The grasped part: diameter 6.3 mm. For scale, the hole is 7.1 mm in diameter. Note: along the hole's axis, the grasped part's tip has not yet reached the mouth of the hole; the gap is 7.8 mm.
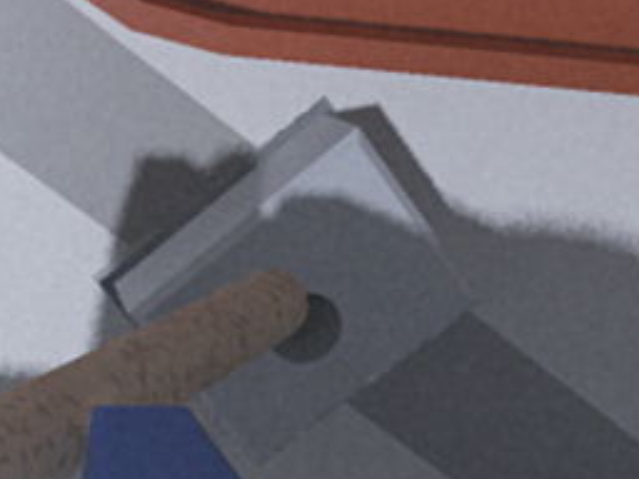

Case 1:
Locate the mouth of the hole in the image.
(304, 328)

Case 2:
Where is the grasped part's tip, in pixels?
(272, 303)

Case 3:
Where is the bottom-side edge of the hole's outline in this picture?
(301, 364)

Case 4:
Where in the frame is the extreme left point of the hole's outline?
(268, 329)

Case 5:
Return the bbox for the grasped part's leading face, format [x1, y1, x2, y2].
[238, 268, 307, 338]

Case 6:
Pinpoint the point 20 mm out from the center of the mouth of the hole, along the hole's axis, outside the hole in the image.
(371, 398)

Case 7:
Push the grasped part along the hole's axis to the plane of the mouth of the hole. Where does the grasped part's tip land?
(252, 282)

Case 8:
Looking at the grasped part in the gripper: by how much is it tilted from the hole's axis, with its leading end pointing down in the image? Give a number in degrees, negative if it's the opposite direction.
1.3

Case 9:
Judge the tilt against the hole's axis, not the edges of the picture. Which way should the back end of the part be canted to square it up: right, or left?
It should be canted right.

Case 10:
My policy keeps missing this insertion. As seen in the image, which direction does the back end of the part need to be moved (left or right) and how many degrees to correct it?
Right, 33.5 degrees

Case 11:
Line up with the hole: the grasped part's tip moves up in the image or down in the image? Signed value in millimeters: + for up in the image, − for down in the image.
-5

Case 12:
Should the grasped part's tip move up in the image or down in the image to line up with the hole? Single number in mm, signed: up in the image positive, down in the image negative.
-5
